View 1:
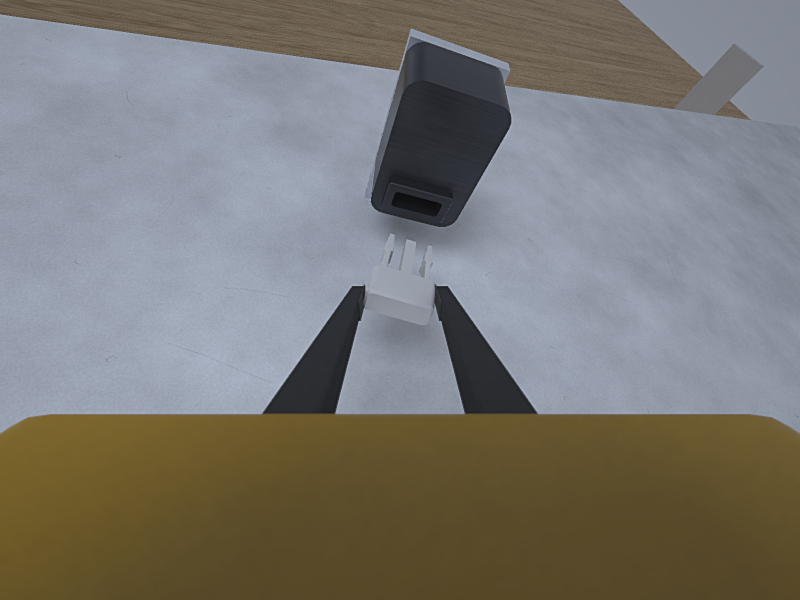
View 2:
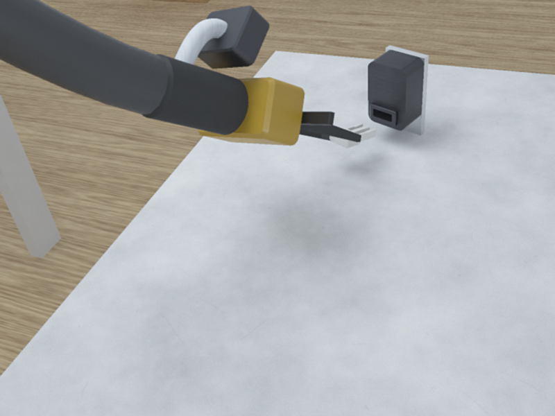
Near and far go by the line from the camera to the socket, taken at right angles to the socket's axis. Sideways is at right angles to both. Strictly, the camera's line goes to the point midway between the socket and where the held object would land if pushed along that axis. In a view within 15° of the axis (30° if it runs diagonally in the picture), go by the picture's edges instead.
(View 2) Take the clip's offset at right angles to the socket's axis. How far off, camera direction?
5 mm too far from the camera.
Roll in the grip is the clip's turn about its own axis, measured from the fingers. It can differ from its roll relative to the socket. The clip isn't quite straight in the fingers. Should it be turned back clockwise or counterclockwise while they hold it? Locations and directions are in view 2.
It should be turned back counterclockwise, 16 degrees.
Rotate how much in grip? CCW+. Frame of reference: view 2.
+16°
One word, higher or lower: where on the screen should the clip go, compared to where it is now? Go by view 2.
higher
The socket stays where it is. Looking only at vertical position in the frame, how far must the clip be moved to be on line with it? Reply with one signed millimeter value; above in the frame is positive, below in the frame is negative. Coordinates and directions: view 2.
+3 mm
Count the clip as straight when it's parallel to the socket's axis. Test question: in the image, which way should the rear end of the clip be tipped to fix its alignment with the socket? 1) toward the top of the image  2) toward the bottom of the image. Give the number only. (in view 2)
2
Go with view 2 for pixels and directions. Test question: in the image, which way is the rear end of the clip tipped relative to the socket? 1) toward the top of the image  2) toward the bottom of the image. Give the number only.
1
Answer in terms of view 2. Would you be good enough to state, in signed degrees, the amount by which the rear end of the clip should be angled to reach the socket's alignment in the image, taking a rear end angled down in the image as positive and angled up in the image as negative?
+14°
